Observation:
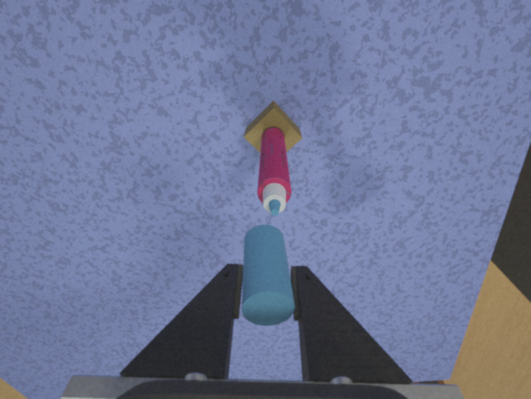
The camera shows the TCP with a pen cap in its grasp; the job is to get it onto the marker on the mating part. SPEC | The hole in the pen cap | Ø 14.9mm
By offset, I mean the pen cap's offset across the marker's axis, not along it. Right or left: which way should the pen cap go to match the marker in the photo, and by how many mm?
Right, 5 mm

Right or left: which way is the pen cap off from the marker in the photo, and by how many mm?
Left, 5 mm

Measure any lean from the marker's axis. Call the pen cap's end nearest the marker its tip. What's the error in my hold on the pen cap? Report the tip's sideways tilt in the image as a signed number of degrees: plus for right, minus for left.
-3°
